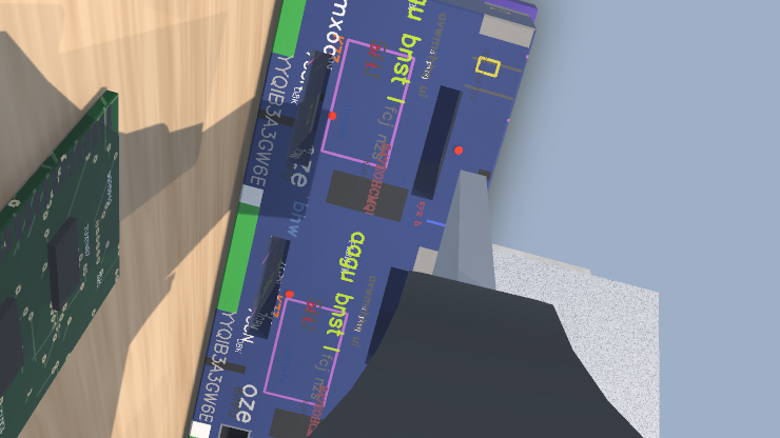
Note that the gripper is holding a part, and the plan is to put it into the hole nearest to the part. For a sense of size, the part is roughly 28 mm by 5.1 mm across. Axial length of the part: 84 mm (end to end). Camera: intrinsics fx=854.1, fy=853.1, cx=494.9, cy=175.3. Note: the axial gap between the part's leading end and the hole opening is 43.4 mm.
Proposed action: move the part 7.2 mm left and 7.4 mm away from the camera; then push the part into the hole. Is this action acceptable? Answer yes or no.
No. That move goes the wrong way. Shift the part 7.2 mm left and 7.4 mm toward the camera. Then slide it straight in.
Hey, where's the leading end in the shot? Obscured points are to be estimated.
[455, 238]
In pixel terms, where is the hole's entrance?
[436, 143]
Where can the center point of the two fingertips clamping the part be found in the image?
[445, 410]
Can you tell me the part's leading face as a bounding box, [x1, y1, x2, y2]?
[425, 169, 486, 304]
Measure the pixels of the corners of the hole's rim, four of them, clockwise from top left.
[440, 85], [463, 91], [432, 200], [410, 194]
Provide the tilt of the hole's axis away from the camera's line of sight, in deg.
14
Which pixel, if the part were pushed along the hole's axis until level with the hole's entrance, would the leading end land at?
[461, 177]
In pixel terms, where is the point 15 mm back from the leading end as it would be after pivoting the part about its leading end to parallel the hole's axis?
[452, 267]
